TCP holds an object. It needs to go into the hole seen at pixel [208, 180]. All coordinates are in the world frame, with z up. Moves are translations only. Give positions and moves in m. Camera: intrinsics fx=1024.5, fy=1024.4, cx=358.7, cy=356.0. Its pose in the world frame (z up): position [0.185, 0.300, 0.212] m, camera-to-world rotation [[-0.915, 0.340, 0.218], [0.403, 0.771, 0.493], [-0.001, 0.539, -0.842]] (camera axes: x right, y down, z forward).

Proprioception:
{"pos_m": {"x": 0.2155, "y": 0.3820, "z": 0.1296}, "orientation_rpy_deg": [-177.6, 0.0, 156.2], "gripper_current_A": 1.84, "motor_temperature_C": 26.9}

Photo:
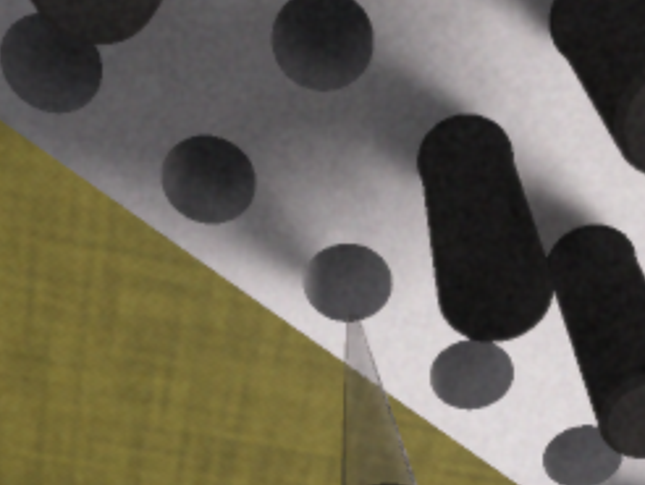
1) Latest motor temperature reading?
26.9 C
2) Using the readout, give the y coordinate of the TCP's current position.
0.3820 m
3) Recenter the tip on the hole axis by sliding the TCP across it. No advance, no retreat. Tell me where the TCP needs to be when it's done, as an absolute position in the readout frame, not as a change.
{"x": 0.2277, "y": 0.3517, "z": 0.1296}
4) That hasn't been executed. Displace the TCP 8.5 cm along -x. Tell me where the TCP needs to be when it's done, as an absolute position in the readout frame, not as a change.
{"x": 0.1305, "y": 0.3820, "z": 0.1296}
